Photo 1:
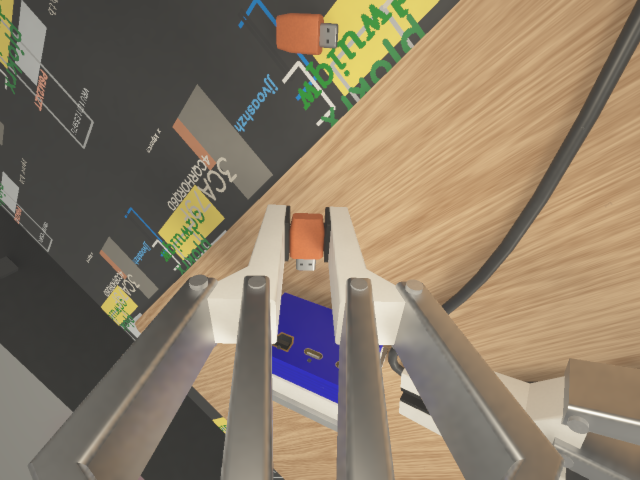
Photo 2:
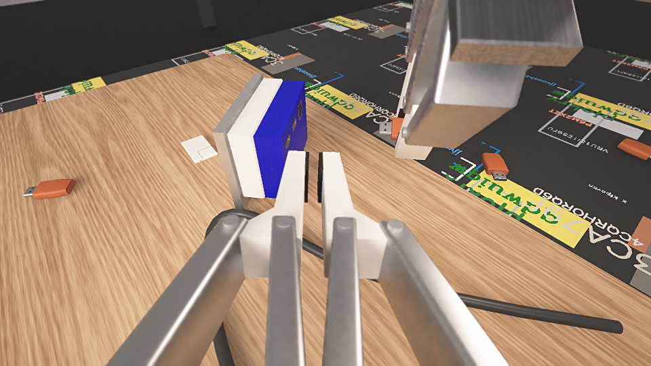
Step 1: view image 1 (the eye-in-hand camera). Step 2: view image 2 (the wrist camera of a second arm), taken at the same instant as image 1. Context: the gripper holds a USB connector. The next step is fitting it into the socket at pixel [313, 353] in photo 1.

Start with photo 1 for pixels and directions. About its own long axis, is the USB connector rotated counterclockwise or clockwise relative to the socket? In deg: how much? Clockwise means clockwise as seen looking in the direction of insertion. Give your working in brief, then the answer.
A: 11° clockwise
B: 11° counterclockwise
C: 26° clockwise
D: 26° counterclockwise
Across its tip, its midline runs from [295, 268] to [315, 269]
Matched to the socket, that would run from [297, 266] to [314, 271]
So it's rolled about 26° counterclockwise
So: D
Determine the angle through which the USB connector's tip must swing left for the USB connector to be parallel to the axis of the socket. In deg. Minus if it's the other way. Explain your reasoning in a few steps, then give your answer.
Tip at [305, 268]
20 mm back along its center line: [307, 228]
If it were straight, that would be at [307, 228]
The difference has a component of 0.0 px left
At about 2.56 px/mm, that's 0.0 / 2.56 = 0.0 mm
Its tail end leans asin(0.0 / 20) = 0° that way
So: 0
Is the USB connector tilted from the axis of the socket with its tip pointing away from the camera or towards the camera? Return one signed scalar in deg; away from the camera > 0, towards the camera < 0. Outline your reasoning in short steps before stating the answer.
If it were straight, the USB connector would be seen about 52° from end-on
It's seen about 52° from end-on
Its tail end leans 52 - 52 = 0°
So: 0
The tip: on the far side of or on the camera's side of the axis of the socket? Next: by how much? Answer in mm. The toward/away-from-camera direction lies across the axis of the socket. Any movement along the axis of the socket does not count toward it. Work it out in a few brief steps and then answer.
Photo 1: tip at [305, 268], socket at [313, 353]
Photo 2: tip at [379, 127], socket at [294, 124]
Let g be the gap along the axis, d the offset away from photo 1's camera, and s the offset to the right in photo 1
s ≈ -5.5 mm
In photo 1 it looks 33.8 mm out along the axis: 0.62 g + 0.79 d + 0.02 s = 33.8
In photo 2 it looks 48.9 mm out along the axis: 0.98 g + 0.18 d - 0.12 s = 48.9
Solving: g = 48.3 mm, d = 5.0 mm
So: 5.0 mm to the far side
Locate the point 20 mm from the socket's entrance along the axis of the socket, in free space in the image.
[315, 325]
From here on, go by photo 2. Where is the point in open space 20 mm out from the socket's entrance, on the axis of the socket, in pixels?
[329, 127]
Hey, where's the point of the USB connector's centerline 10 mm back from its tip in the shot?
[396, 129]
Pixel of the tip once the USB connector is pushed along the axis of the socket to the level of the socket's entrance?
[297, 122]
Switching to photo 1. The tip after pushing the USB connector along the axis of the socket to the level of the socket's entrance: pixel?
[302, 344]
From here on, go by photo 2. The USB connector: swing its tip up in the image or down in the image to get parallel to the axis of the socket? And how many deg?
0°
